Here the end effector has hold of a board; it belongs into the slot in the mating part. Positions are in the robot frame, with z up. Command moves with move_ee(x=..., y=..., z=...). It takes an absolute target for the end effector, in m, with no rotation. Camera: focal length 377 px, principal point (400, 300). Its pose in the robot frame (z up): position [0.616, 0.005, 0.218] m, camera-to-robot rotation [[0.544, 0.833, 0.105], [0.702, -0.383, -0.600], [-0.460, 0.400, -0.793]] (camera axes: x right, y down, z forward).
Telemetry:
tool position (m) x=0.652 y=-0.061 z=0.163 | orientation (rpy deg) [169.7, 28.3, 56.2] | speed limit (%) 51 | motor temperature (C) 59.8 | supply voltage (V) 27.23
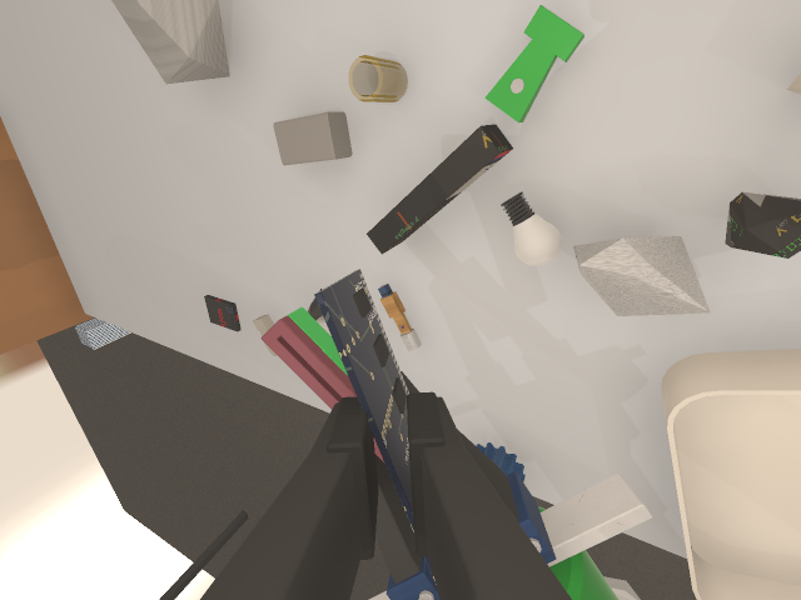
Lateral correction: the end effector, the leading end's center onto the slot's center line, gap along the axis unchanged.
move_ee(x=0.657, y=-0.081, z=0.174)
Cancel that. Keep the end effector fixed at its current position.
move_ee(x=0.652, y=-0.061, z=0.163)
